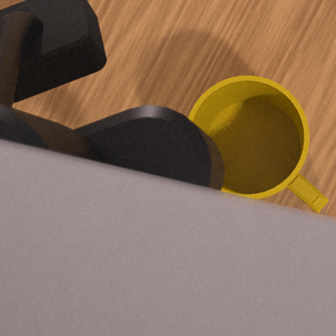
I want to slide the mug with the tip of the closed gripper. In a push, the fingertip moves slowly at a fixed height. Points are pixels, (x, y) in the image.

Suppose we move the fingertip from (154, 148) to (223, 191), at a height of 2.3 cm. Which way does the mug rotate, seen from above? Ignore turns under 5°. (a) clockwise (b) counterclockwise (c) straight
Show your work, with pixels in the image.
In the image, it goes mostly right.
The center of mass is at (257, 148).
The push's line passes below the center of mass.
Pushing right, below the center of mass, turns it counterclockwise.
Answer: b
